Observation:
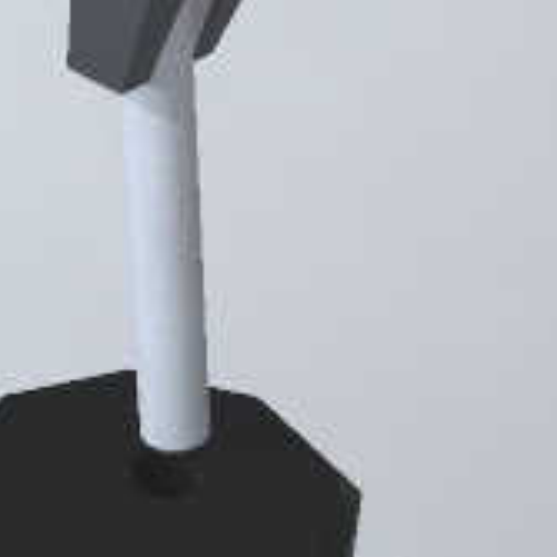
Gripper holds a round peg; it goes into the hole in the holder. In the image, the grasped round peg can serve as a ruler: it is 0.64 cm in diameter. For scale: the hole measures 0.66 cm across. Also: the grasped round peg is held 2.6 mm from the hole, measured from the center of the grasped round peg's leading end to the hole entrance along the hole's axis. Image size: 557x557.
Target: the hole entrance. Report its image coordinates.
[164, 474]

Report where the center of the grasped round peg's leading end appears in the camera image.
[175, 438]

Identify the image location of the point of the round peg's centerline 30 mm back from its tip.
[157, 120]

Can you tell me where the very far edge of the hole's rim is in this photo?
[166, 453]

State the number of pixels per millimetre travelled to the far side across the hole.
6.6

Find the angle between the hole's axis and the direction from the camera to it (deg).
54°

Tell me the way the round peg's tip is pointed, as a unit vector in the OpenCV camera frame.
[0.08, 0.95, 0.31]

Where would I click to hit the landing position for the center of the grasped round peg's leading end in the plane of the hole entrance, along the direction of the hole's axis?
[174, 462]

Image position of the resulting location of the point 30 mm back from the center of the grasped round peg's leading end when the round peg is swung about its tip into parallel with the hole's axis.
[193, 125]

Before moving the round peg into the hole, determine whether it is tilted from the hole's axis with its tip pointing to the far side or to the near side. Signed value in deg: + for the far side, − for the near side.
-3

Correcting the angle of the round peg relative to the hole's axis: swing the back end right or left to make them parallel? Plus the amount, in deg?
right, 6°

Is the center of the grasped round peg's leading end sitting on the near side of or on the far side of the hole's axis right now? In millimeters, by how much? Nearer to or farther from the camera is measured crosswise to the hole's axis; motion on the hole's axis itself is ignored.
far side, 2.0 mm
